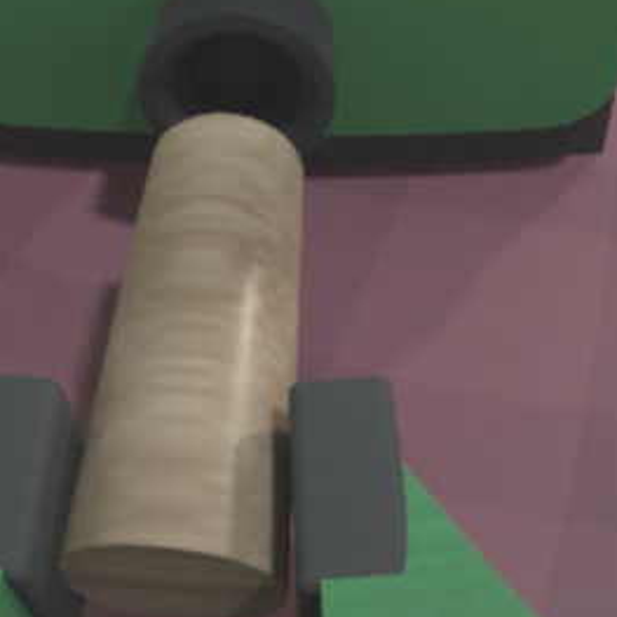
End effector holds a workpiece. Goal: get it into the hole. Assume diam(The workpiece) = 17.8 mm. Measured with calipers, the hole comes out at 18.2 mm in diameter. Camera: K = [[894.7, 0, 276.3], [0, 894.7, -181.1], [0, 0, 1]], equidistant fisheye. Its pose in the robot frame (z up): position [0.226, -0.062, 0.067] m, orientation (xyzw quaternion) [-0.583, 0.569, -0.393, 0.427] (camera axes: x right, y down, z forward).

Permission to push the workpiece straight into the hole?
Yes. It's lined up and straight, so push it straight in.
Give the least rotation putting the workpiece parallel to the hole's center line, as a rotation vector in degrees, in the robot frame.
[0, 0, 0]
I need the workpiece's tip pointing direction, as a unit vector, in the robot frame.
[1.00, 0.00, 0.00]
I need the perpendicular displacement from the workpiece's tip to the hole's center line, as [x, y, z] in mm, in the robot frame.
[0.0, 0.2, 0.0]
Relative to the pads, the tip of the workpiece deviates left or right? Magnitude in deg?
Right, 3.6°
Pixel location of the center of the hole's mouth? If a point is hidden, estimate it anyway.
(235, 98)
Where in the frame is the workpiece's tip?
(226, 172)
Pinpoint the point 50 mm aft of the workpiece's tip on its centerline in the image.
(174, 567)
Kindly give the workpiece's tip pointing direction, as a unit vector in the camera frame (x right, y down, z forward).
[0.04, -0.33, 0.94]
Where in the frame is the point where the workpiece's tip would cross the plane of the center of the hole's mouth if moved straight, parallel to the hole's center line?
(237, 98)
